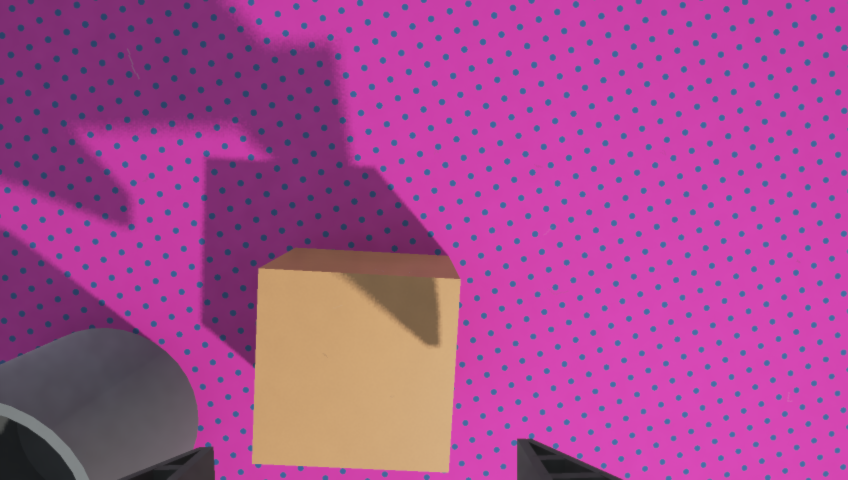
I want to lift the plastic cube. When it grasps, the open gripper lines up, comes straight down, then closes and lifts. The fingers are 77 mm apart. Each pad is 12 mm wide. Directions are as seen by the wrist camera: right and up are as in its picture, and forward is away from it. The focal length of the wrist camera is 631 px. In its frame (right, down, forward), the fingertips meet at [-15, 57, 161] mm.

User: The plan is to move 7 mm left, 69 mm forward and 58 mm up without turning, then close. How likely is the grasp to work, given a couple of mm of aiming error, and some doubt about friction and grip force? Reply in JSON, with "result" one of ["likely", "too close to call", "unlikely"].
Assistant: {"result": "too close to call"}
